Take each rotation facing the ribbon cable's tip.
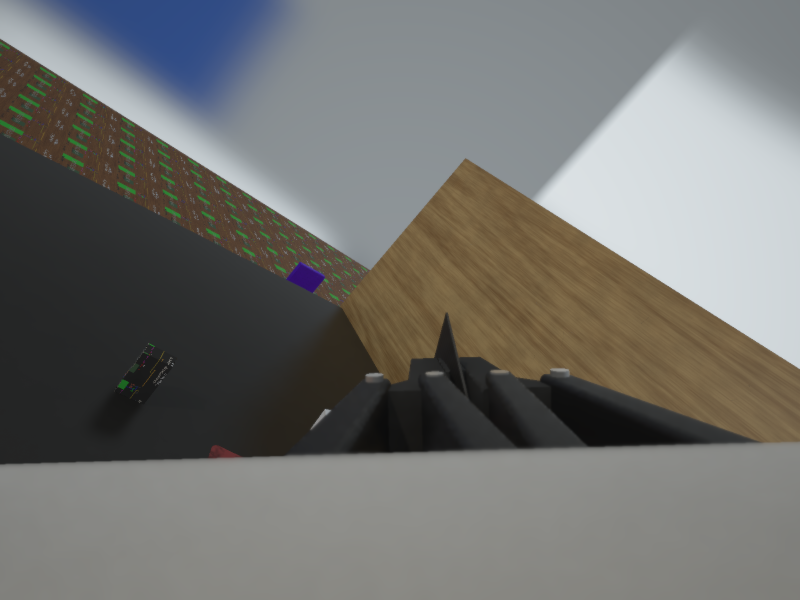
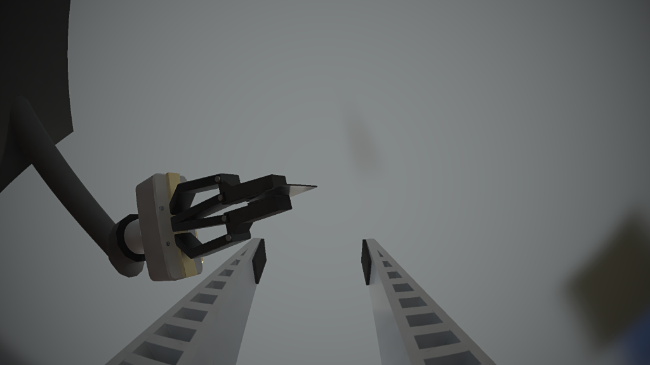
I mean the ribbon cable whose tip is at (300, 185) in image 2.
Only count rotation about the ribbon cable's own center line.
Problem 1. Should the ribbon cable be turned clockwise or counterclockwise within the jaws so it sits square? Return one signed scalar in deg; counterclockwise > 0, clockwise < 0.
8.3

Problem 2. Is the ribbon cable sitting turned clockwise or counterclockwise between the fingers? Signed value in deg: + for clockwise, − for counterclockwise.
8.3

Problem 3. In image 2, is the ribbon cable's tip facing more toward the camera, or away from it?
toward
